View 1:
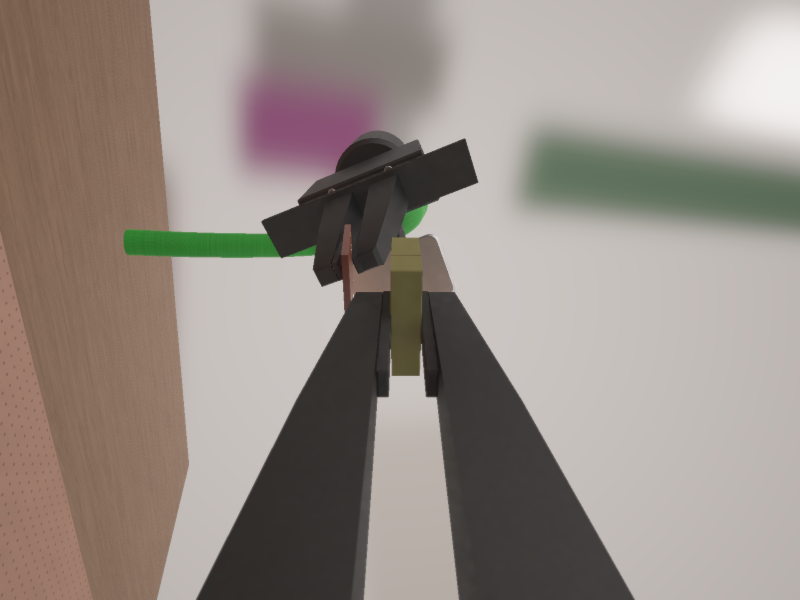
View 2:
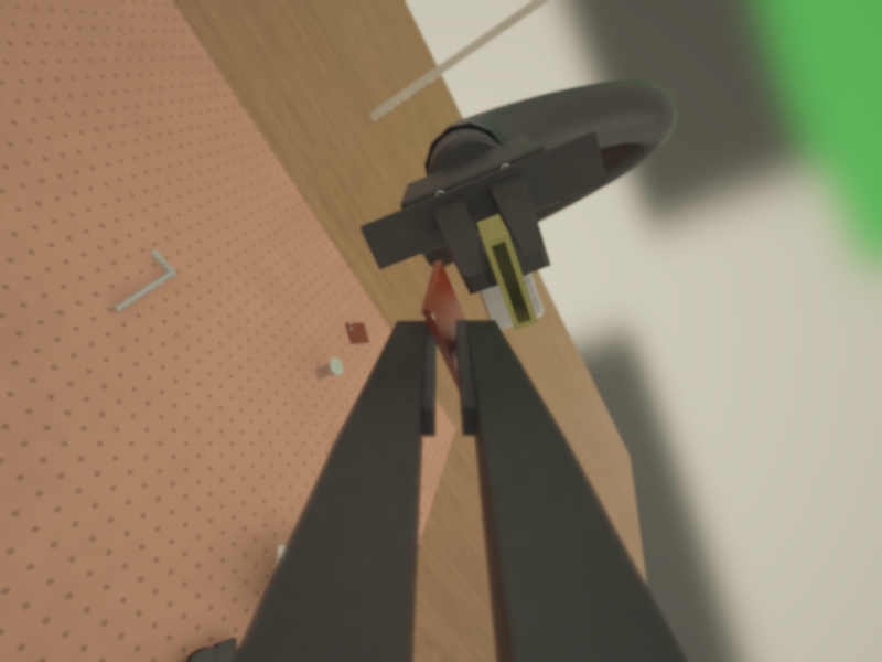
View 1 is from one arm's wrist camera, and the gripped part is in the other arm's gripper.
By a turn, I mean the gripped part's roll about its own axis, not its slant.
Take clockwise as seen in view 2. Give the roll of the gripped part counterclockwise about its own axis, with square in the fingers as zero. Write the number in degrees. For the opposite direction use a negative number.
22

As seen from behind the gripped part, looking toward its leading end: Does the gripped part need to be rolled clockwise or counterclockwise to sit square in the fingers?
Clockwise
